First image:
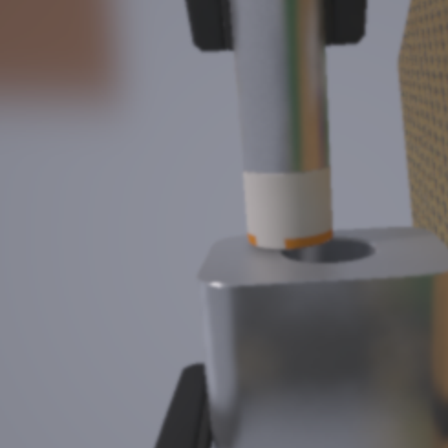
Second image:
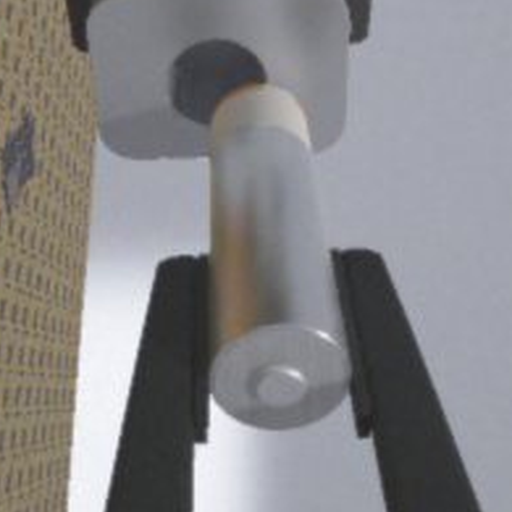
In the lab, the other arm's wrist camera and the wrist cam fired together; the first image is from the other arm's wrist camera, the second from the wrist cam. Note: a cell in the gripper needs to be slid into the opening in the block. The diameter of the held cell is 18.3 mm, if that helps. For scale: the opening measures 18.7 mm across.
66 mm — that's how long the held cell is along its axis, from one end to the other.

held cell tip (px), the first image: [290, 238]
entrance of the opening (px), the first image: [329, 249]
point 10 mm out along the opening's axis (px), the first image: [327, 200]
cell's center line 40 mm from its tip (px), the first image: [279, 44]
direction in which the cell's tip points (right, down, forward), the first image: [0.05, 0.97, 0.25]
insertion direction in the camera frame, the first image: [0.05, 0.97, 0.24]
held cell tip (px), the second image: [258, 124]
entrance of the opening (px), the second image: [216, 85]
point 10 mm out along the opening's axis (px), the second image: [216, 112]
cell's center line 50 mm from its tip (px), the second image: [273, 301]
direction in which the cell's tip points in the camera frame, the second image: [-0.02, -0.45, 0.89]
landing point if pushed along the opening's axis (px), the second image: [258, 123]
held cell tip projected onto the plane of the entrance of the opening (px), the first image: [291, 240]
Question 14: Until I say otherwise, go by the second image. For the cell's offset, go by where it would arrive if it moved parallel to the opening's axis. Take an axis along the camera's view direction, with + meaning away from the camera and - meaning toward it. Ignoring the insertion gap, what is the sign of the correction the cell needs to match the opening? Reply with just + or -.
-
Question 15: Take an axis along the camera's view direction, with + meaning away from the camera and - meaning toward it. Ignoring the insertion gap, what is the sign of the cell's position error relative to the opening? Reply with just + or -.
+
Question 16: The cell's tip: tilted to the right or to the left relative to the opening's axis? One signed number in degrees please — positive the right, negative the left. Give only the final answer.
0
